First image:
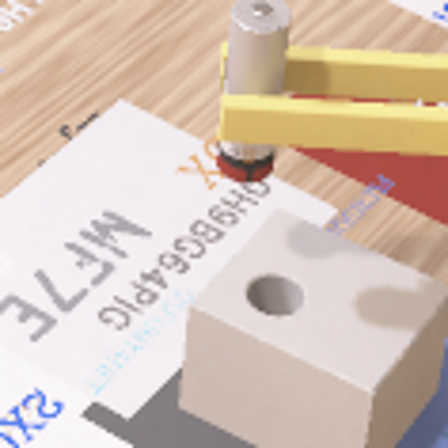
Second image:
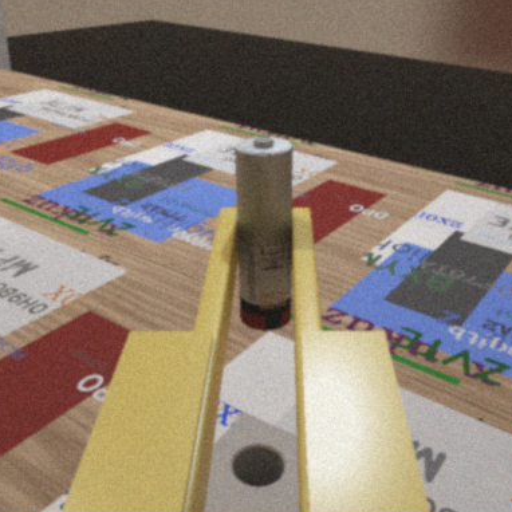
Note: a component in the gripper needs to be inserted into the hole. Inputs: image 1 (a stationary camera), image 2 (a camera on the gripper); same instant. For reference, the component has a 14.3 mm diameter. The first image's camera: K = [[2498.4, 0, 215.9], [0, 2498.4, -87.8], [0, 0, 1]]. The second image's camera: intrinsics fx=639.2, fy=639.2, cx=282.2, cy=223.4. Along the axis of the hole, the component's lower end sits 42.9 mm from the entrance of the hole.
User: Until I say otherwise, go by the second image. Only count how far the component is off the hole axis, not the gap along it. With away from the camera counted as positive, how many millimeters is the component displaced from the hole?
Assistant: 11.7 mm
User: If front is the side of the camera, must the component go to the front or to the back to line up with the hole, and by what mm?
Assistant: To the front, 11.7 mm.
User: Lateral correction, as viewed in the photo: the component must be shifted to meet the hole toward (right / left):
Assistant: Left
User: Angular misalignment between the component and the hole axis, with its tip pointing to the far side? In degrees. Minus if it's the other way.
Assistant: -0.2
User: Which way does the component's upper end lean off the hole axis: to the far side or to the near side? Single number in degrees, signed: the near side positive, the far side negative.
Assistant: -0.2
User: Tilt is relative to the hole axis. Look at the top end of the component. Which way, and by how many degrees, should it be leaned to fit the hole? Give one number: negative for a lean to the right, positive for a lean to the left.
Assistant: -2.3°
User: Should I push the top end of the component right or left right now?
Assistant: Right
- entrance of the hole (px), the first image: [276, 293]
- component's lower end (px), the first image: [245, 165]
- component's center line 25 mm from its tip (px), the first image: [253, 90]
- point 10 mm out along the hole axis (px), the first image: [279, 265]
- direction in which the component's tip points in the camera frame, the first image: [-0.07, 0.79, 0.61]
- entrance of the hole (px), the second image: [258, 464]
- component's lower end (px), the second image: [265, 317]
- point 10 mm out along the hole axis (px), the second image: [259, 438]
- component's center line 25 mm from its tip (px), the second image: [264, 236]
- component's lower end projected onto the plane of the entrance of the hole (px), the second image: [261, 435]
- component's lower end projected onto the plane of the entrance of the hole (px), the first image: [231, 289]
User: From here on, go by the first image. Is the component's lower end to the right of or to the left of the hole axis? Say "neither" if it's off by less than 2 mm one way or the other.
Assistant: left
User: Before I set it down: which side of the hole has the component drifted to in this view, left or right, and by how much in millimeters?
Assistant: Left, 11.8 millimeters
